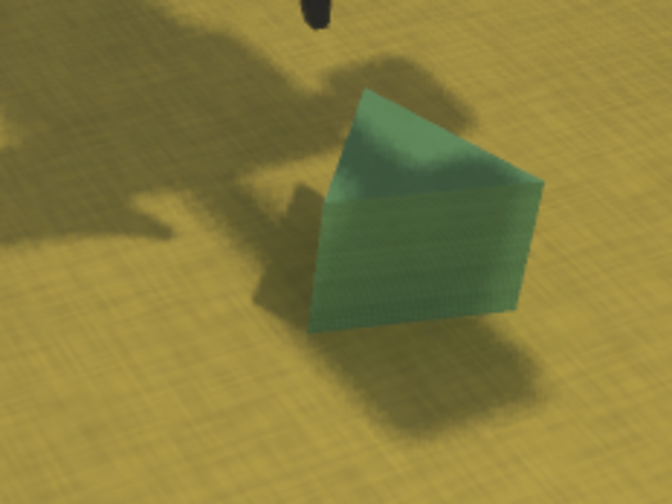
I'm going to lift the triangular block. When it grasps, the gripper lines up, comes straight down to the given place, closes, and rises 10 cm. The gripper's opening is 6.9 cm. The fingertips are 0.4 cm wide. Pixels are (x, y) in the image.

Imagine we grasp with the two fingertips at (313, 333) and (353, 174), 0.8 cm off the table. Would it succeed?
Yes
